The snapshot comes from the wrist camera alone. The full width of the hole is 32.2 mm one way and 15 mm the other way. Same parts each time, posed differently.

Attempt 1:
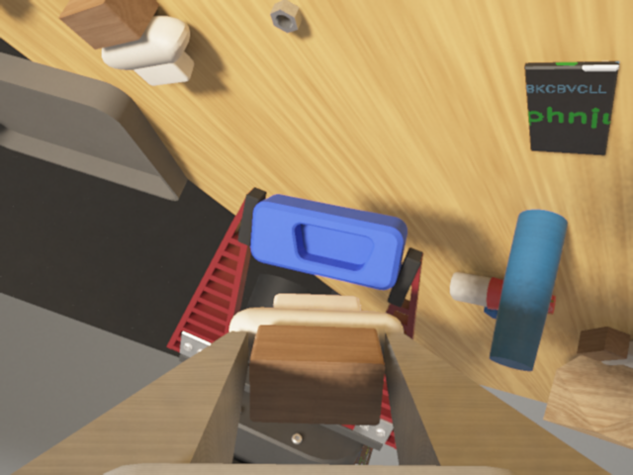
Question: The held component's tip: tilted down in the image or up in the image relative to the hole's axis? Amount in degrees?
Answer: up, 1°
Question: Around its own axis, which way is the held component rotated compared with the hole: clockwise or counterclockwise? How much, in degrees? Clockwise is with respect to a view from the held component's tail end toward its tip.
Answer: counterclockwise, 5°
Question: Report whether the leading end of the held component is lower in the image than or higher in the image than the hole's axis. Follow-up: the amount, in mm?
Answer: lower, 11 mm
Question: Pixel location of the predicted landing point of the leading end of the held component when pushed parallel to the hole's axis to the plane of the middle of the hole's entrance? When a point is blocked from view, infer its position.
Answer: (339, 275)

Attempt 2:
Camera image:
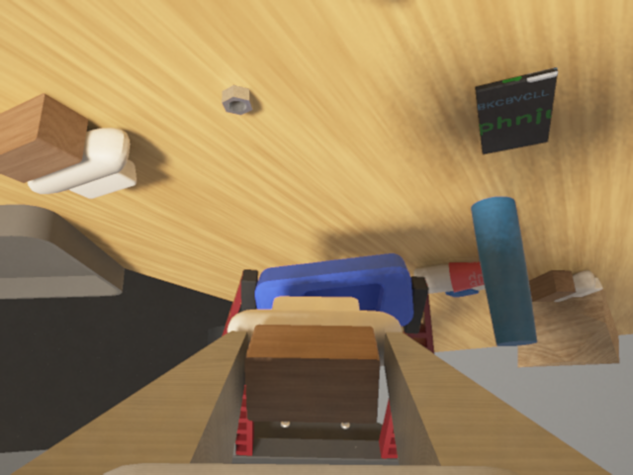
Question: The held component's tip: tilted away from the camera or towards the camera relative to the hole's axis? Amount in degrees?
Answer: away, 2°
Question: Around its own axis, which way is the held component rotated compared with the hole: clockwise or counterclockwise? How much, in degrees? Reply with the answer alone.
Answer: clockwise, 8°
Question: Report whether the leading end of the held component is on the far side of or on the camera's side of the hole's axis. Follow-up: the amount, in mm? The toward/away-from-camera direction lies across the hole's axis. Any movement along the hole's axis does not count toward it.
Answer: camera's side, 11 mm
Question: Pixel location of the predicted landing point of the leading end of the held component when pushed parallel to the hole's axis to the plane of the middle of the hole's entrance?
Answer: (316, 282)

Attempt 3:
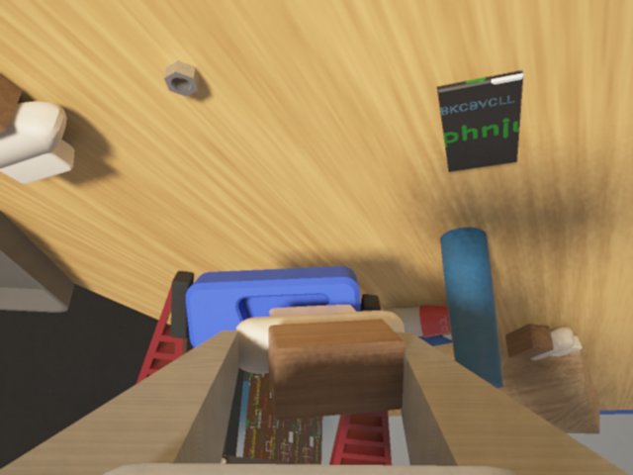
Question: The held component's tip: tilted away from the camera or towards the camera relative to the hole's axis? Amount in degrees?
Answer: away, 5°
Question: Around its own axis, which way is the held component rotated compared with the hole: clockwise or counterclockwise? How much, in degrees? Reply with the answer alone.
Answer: clockwise, 3°
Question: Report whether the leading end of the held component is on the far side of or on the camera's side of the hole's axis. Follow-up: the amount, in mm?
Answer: camera's side, 2 mm
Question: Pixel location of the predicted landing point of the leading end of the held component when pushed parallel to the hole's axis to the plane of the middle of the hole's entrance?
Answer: (311, 316)

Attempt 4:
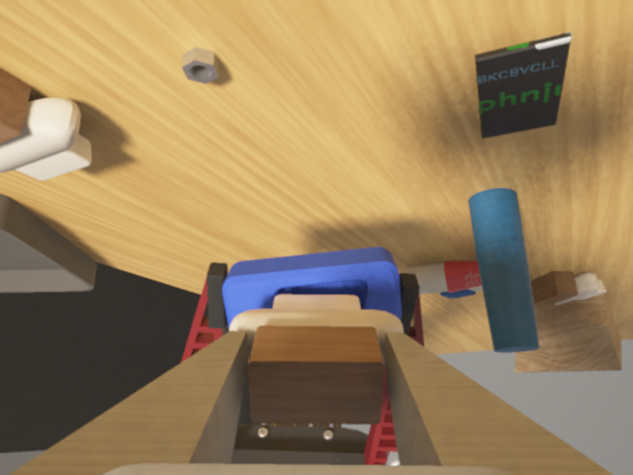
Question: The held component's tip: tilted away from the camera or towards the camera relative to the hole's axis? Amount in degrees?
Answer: 0°
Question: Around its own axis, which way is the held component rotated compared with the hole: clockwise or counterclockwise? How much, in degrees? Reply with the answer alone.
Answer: clockwise, 7°
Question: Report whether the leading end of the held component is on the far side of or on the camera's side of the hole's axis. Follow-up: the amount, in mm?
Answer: 0 mm
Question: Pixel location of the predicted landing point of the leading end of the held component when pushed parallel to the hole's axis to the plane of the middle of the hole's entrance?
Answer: (316, 304)
